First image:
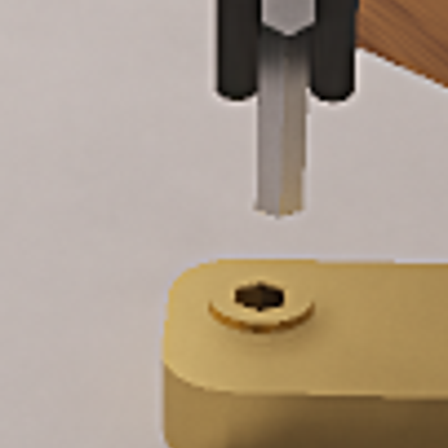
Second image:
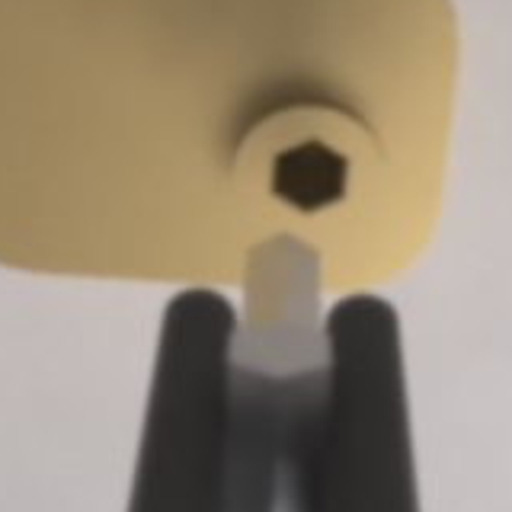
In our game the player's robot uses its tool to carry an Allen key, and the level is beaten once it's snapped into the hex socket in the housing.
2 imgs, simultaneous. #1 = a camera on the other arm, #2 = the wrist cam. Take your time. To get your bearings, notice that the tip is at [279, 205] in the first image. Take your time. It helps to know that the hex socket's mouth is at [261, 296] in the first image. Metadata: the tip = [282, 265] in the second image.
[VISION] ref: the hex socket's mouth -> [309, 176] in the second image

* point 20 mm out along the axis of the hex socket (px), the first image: [263, 174]
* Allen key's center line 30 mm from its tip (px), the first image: [285, 15]
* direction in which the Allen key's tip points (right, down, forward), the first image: [-0.03, 0.81, 0.58]
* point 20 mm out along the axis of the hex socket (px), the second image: [309, 278]
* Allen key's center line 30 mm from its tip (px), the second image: [276, 448]
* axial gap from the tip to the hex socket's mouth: 13.8 mm
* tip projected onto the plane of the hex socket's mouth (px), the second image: [284, 197]
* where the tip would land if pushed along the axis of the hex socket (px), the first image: [277, 288]
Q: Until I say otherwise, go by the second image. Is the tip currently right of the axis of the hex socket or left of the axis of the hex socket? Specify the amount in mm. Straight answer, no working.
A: left, 2.5 mm
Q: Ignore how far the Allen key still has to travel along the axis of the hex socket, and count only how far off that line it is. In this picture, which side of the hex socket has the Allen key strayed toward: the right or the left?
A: It has strayed toward the left.
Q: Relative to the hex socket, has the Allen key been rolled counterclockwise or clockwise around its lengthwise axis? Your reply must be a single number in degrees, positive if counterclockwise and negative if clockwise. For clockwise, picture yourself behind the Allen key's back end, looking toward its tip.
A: 2.3
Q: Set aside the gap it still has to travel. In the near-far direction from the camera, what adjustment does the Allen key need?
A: Move it nearer the camera.
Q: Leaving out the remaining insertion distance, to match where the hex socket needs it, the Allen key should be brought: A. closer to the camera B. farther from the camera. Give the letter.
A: A
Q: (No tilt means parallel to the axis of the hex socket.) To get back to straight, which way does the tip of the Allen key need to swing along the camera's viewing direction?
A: Toward the camera
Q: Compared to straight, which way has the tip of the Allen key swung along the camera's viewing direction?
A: Away from the camera
